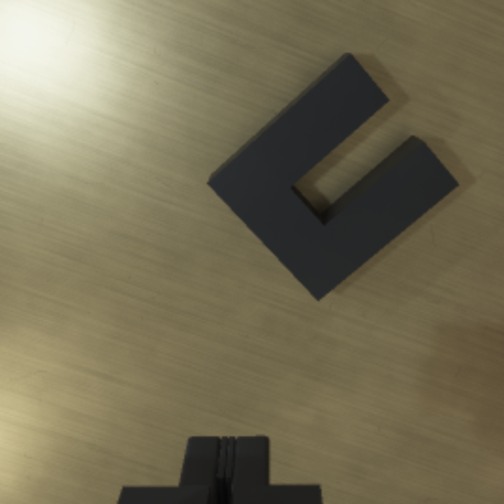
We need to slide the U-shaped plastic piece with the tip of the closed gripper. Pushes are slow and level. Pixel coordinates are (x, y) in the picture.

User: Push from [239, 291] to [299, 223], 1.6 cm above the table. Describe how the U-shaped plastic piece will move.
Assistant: It slides along with almost no turn.
